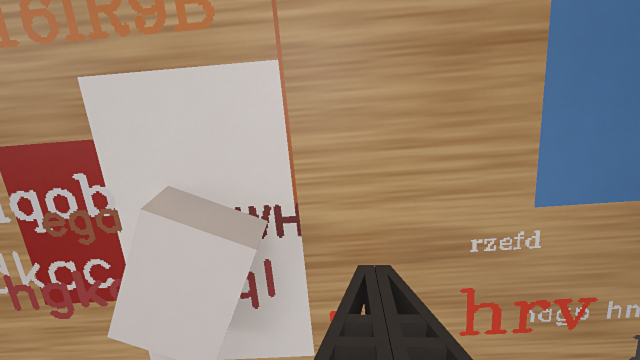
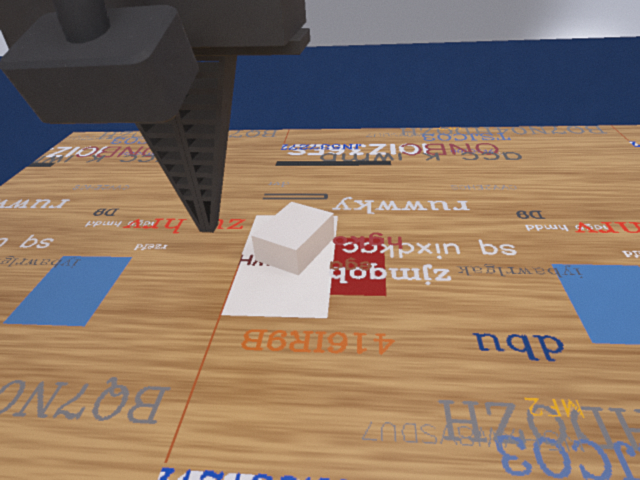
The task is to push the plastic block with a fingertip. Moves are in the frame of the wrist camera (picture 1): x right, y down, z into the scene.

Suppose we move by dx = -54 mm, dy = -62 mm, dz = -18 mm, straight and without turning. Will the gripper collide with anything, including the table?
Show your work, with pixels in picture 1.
Path of the gripper's tip: (373, 278) to (131, 10)
Height above the table: 13 mm to 13 mm
Nothing is in the way.
Answer: No.

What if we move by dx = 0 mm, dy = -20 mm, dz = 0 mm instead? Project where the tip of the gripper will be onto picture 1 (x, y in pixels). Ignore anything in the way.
(373, 201)
